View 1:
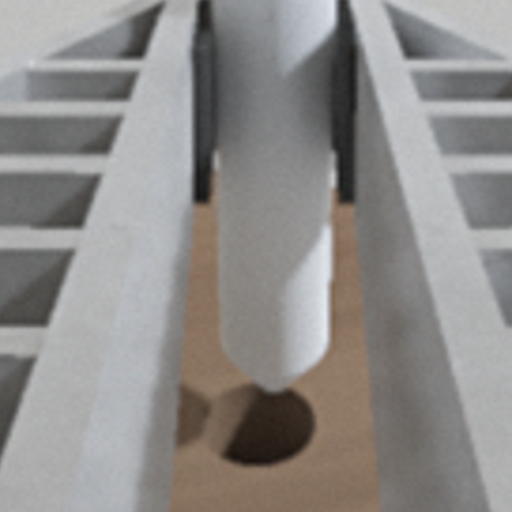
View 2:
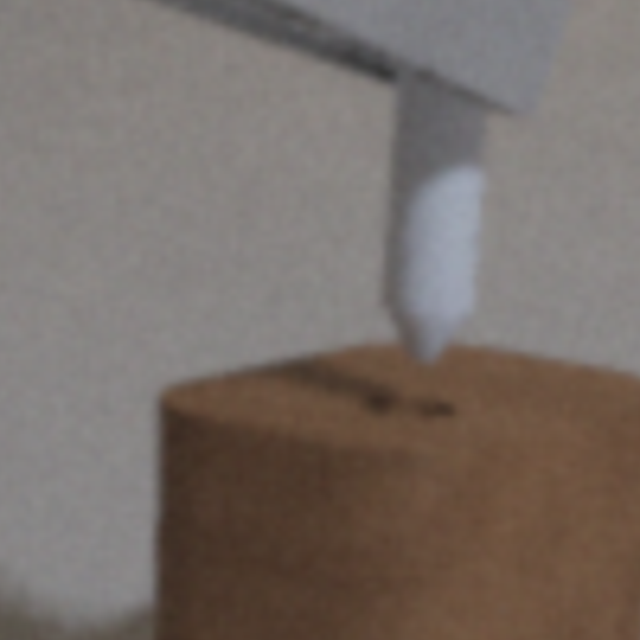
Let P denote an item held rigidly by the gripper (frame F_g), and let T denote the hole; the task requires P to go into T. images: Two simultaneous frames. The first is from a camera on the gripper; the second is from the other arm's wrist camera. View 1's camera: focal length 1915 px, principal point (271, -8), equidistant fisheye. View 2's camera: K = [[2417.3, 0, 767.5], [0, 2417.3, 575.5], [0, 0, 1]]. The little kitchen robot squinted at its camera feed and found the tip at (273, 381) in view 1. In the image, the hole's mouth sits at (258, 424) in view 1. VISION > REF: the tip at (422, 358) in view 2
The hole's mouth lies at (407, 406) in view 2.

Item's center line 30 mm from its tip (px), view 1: (273, 106)
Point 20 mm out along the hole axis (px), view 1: (248, 256)
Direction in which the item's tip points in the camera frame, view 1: [0.00, 0.82, 0.58]
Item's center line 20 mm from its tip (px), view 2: (437, 155)
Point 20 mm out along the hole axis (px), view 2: (417, 205)
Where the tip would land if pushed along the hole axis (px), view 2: (419, 409)
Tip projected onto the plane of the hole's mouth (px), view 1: (275, 421)
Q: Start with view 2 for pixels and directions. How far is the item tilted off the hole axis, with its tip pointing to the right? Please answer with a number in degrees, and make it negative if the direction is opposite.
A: -1.4
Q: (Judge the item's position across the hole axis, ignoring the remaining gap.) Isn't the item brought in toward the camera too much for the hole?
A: Yes
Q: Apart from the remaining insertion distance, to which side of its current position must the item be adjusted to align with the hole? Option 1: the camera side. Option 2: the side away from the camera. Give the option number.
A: 2
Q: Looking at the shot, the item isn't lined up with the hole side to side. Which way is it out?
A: Right
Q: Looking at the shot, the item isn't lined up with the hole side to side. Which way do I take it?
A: Left
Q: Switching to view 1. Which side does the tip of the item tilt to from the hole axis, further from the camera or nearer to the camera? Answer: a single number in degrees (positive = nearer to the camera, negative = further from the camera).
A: -0.1
